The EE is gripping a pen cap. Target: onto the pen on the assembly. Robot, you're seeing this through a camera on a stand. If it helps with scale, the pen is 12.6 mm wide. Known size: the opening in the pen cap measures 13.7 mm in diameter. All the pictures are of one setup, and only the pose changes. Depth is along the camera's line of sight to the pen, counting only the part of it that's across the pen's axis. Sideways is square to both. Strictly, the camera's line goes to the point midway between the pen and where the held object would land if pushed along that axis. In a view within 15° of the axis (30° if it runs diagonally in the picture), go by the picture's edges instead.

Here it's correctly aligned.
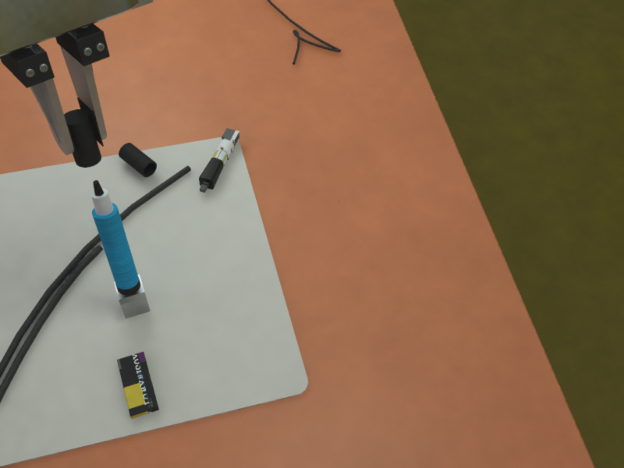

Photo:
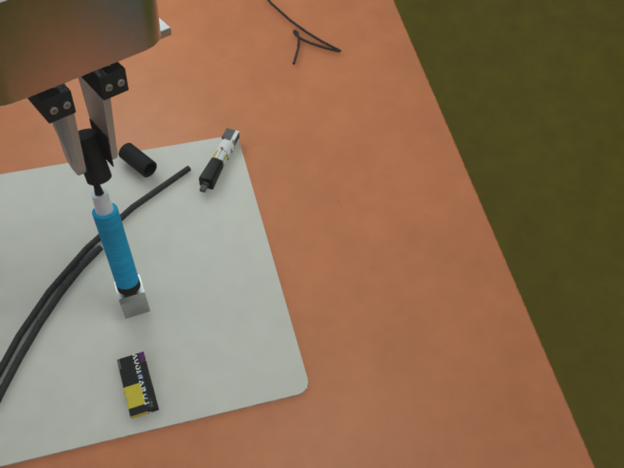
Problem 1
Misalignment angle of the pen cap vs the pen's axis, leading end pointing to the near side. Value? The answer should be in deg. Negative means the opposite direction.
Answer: 9

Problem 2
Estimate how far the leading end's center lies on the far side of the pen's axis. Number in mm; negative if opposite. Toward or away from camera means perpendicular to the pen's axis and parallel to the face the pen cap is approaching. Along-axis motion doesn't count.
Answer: -1.7

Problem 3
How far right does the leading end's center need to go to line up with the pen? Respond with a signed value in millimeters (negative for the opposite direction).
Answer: -3.0
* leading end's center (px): (99, 178)
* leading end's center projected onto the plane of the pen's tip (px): (100, 182)
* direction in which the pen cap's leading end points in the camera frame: [0.14, 0.80, 0.58]
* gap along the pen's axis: 2.8 mm

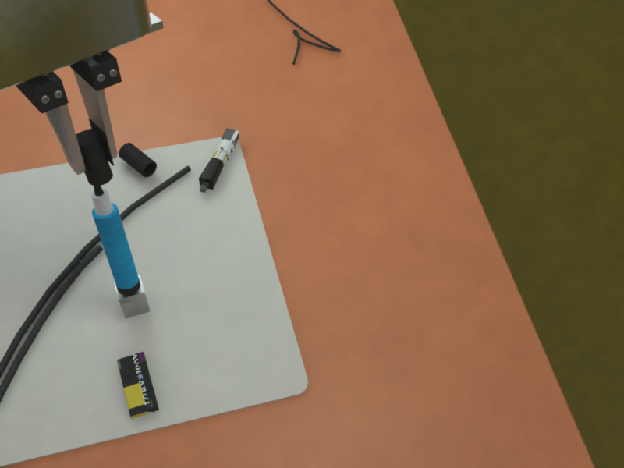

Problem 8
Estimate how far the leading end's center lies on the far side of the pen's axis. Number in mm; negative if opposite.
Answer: 1.1

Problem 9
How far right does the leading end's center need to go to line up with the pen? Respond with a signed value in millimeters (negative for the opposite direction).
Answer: -3.9
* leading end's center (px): (100, 178)
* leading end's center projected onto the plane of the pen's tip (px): (101, 179)
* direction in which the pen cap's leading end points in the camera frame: [0.09, 0.72, 0.69]
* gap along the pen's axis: 1.2 mm

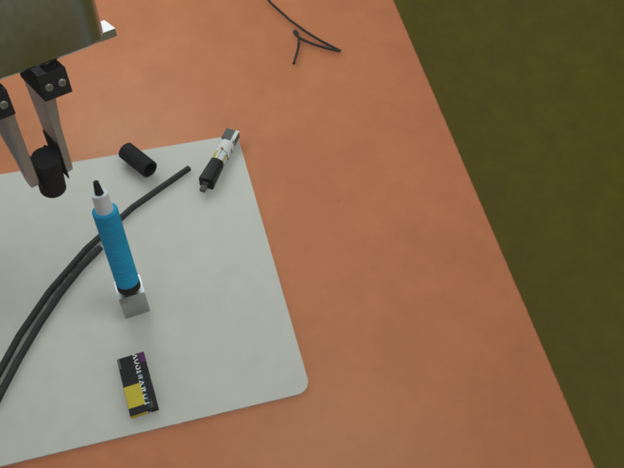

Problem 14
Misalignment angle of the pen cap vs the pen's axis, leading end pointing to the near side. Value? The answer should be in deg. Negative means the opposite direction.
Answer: -20

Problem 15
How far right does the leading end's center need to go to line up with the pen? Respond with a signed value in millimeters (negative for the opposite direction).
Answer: 27.4
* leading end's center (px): (52, 187)
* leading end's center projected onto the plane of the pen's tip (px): (55, 193)
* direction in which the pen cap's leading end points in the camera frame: [-0.18, 0.49, 0.86]
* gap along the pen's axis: 5.3 mm

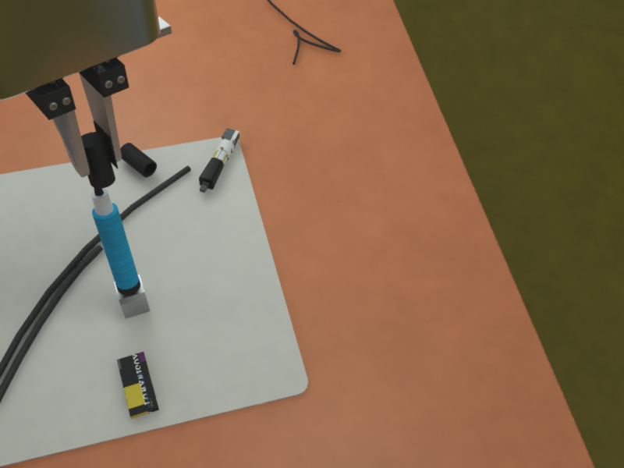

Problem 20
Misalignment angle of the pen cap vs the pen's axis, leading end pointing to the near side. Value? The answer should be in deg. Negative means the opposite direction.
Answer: 0

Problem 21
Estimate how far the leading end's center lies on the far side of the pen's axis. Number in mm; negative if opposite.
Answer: -2.5

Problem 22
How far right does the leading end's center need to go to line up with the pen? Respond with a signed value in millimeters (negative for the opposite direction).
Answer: -4.7
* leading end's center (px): (102, 180)
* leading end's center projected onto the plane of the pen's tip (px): (103, 182)
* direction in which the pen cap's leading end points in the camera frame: [0.03, 0.73, 0.69]
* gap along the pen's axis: 1.2 mm
